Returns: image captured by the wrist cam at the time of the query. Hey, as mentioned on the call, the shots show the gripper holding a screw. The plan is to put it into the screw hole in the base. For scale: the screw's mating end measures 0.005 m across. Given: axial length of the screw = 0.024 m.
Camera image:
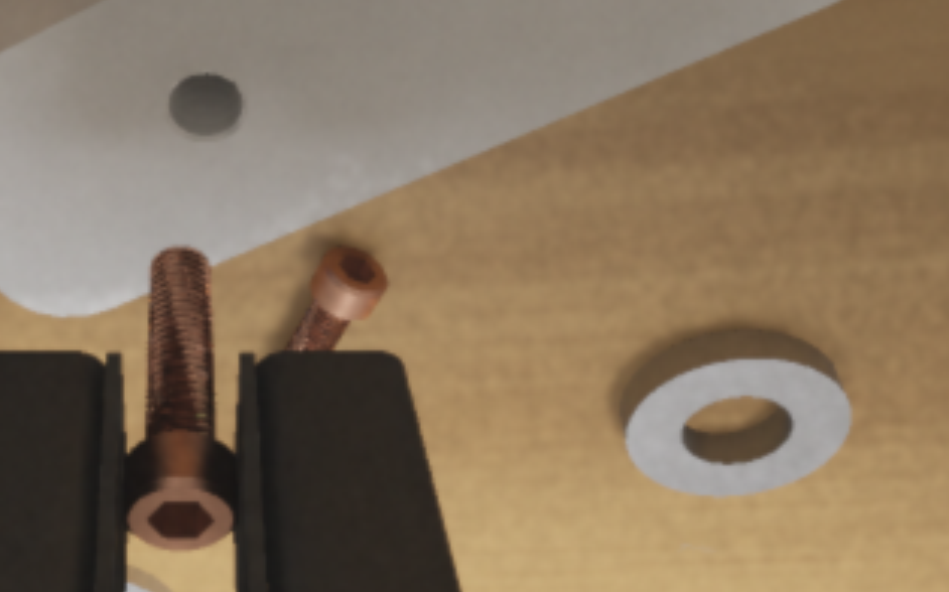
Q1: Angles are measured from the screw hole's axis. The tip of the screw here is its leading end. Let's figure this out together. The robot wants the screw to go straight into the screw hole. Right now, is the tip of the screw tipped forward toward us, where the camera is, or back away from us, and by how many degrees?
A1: Forward toward us, 2 degrees.
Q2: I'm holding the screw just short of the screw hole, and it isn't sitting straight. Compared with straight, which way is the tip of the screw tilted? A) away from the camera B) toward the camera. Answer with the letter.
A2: B
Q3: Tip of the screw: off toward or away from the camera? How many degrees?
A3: Toward, 2°
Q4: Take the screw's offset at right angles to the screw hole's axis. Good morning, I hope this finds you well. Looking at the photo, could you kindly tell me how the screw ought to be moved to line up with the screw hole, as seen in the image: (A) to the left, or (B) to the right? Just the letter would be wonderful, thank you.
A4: B
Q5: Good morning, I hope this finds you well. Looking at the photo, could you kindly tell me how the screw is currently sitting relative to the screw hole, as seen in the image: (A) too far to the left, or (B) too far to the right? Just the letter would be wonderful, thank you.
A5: A
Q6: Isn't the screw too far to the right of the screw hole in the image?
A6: No
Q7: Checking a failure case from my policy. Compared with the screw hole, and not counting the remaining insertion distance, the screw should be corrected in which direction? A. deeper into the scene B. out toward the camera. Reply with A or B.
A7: B
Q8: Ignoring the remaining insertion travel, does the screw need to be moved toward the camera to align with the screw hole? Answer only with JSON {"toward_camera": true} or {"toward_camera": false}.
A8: {"toward_camera": true}
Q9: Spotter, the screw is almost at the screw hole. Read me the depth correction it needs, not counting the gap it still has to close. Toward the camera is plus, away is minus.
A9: +7.2 mm
